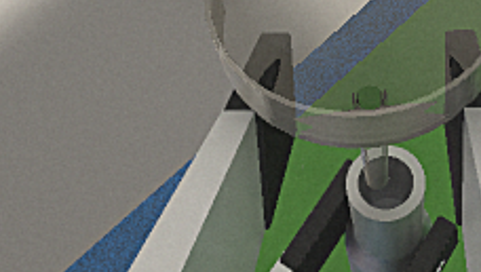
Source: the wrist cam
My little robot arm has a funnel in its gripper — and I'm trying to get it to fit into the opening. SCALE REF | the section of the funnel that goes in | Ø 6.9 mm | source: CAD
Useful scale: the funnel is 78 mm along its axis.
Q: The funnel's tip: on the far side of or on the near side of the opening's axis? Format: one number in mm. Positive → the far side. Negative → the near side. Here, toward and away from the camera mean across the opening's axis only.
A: 1
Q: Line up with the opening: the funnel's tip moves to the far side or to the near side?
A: near side
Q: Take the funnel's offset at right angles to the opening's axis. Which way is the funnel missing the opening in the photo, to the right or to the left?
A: It's missing it to the left.
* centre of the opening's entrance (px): [385, 182]
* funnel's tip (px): [377, 178]
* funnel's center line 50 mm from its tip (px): [367, 72]
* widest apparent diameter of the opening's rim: 56 px
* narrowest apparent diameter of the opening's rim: 53 px
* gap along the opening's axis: 0 mm
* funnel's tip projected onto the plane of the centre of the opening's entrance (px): [377, 178]
